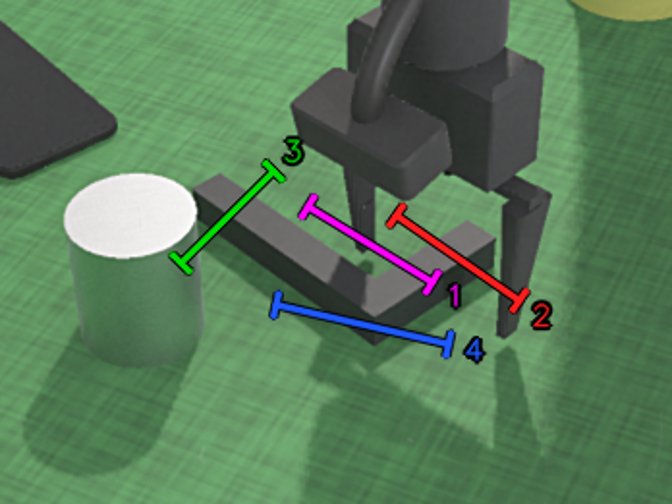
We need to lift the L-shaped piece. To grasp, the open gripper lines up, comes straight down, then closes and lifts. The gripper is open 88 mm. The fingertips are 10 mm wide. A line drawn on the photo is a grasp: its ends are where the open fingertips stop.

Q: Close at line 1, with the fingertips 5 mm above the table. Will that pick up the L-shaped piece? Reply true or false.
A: false
